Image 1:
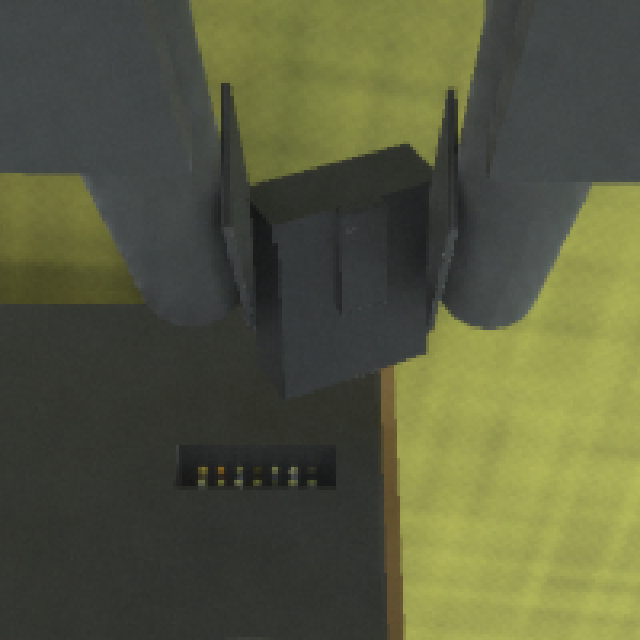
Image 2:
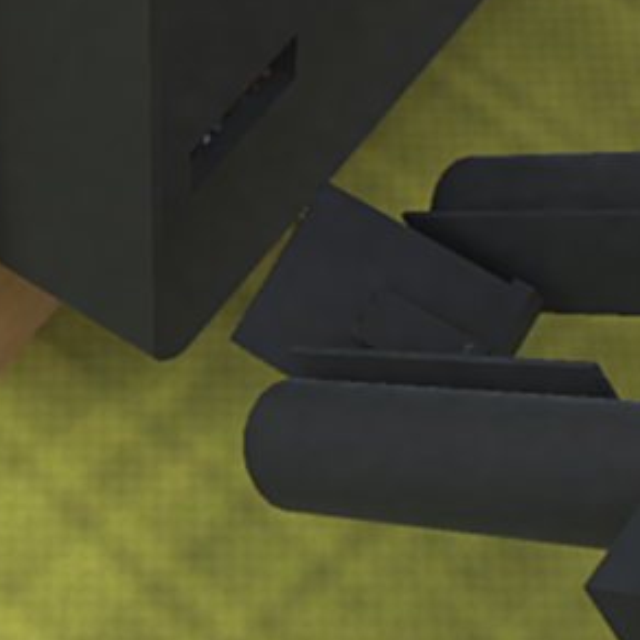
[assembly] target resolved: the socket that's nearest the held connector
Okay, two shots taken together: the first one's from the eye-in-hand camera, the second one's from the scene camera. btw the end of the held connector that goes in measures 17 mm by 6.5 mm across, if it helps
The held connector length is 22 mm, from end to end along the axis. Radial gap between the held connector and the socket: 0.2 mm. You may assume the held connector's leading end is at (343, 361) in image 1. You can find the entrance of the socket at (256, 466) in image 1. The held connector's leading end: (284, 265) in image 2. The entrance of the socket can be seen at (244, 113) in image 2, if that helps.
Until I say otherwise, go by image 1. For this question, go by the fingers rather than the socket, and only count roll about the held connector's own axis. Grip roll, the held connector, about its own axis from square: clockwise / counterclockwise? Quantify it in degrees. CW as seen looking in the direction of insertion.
27° counterclockwise
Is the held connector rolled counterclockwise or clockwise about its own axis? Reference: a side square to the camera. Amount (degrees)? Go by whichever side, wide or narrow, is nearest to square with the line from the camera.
27° counterclockwise
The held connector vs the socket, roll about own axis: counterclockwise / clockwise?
Counterclockwise
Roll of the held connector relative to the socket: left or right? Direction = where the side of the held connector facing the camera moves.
Right
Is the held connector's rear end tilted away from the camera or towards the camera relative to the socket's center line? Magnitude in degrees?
0°
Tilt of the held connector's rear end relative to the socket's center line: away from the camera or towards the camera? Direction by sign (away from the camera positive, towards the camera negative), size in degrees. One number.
0
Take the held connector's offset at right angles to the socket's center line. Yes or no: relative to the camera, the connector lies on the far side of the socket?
Yes
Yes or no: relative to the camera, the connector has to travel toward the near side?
Yes
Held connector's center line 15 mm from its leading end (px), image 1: (342, 243)
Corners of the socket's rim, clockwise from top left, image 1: (178, 444), (335, 445), (335, 487), (174, 487)
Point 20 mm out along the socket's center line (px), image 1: (247, 320)
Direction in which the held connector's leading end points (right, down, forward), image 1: [-0.06, 0.66, 0.75]
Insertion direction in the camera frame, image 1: [-0.06, 0.66, 0.75]
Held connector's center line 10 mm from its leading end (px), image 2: (375, 318)
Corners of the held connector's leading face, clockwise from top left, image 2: (323, 178), (339, 194), (245, 351), (227, 338)
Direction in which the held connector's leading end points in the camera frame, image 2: [-0.81, -0.45, 0.38]
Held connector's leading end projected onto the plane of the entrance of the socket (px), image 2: (185, 208)
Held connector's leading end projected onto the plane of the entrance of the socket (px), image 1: (343, 439)
